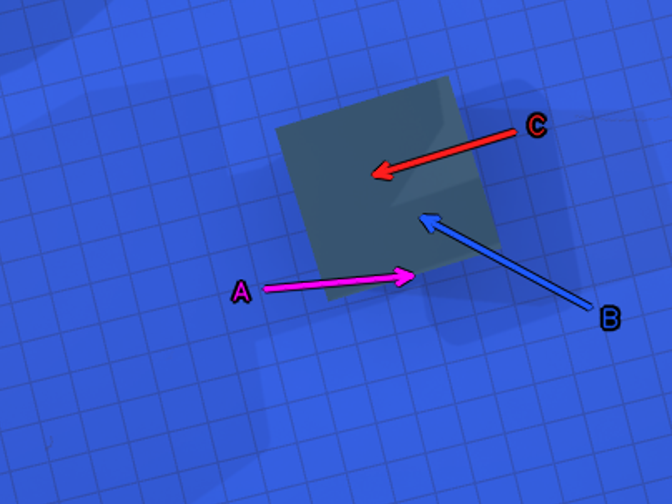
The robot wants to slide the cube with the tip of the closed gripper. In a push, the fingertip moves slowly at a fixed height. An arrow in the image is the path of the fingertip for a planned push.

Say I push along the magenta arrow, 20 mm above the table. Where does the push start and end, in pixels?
From (265, 289) to (410, 275)

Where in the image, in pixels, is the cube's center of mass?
(384, 193)

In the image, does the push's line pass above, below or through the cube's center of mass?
Below it

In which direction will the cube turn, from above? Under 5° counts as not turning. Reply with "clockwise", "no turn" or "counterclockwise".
counterclockwise
